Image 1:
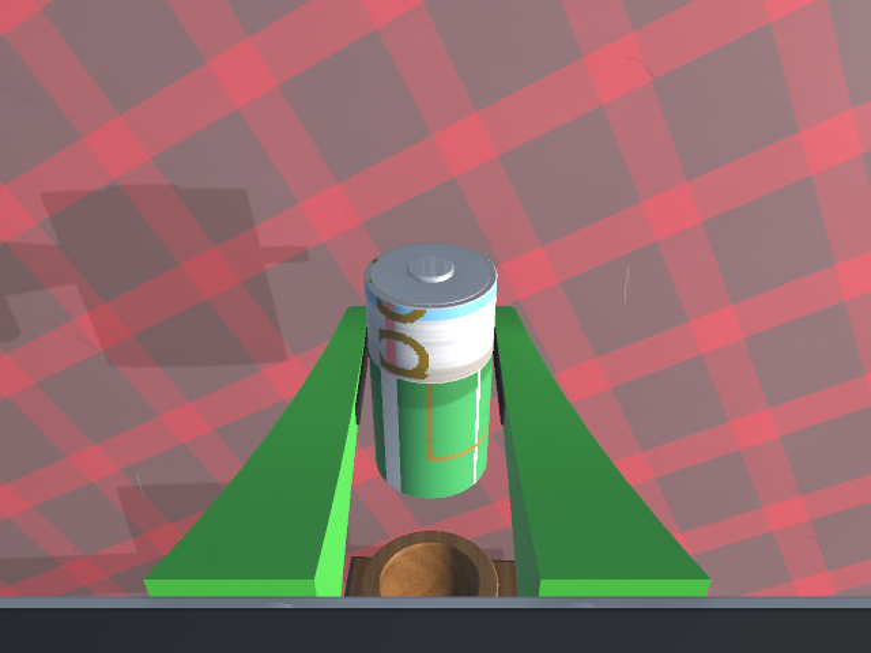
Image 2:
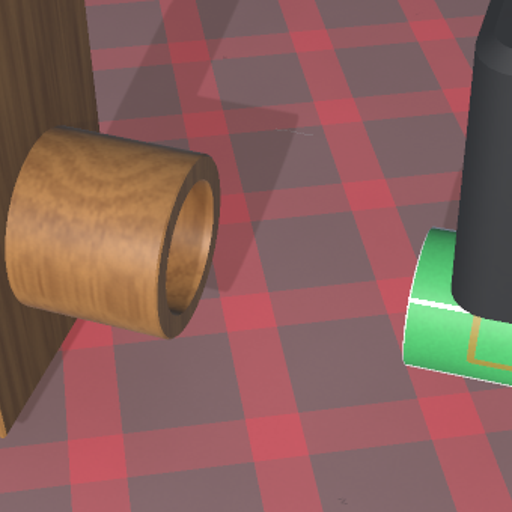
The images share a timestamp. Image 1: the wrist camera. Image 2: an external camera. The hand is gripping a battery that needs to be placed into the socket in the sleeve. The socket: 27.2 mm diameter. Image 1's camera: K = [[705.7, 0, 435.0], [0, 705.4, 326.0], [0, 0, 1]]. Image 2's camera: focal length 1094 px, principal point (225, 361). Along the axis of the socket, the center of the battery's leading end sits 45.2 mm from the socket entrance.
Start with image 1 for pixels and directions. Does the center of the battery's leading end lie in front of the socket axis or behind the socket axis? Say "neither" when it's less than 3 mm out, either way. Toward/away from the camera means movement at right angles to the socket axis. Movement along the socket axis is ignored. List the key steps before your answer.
Image 1: leading end at (431, 457), socket at (429, 581)
Image 2: leading end at (417, 296), socket at (190, 248)
Let g be the gap along the axis, d the offset away from image 1's camera, and s the offset to the right in image 1
s ≈ 1.1 mm
In image 1 it looks 27.4 mm out along the axis: 0.63 g + 0.77 d = 27.4
In image 2 it looks 42.9 mm out along the axis: 0.96 g + 0.2 d - 0.19 s = 42.9
Solving: g = 45.2 mm, d = -1.4 mm
So: neither
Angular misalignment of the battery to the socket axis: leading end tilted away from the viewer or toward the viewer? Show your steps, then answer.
Leading end at (431, 457)
50 mm back along its center line: (430, 272)
If it were straight, that would be at (427, 264)
The difference has a component of 6.8 px toward the viewer
At about 2.24 px/mm, that's 6.8 / 2.24 = 3.0 mm
Its rear end leans asin(3.0 / 50) = 3° that way, so its leading end points away from the viewer
So: Away
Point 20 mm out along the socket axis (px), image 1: (428, 528)
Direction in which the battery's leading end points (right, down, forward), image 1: [0.00, 0.83, 0.56]
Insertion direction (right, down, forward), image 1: [0.01, 0.86, 0.51]
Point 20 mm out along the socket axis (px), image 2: (288, 269)
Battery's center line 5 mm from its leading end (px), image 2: (444, 301)
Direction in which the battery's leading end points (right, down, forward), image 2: [-0.94, -0.20, 0.28]
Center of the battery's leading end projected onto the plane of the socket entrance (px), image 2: (188, 246)
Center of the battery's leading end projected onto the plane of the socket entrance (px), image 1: (434, 586)
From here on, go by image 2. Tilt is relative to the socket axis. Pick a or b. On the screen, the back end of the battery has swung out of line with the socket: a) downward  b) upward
b
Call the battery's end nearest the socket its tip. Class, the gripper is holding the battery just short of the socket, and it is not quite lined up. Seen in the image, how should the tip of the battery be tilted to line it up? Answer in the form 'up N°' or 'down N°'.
up 2°
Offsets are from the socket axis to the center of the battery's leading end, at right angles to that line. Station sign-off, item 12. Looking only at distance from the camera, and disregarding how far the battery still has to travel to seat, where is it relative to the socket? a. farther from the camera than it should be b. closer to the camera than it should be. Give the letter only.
b
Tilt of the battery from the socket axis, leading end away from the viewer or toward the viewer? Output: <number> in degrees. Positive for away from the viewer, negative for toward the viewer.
3
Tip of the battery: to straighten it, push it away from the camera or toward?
Toward
